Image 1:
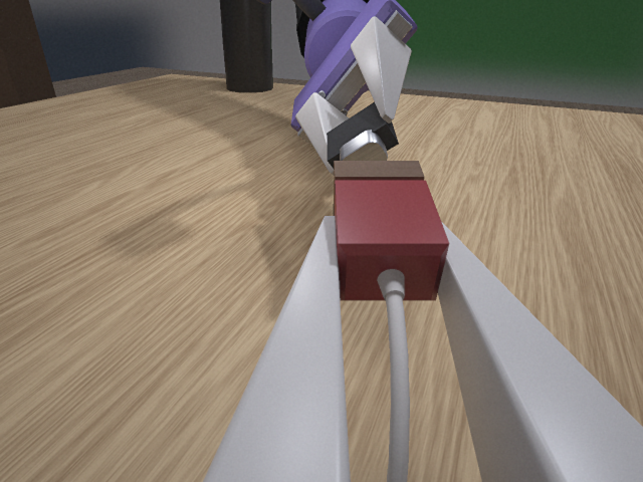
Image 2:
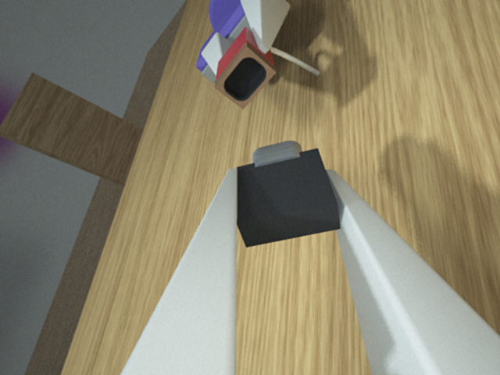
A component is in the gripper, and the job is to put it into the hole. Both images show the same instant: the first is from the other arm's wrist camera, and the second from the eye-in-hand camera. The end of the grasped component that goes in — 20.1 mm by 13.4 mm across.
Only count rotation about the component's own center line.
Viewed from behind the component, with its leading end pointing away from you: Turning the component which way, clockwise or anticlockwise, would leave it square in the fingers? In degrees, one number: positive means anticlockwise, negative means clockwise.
-17
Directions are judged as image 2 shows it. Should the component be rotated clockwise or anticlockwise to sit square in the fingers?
clockwise
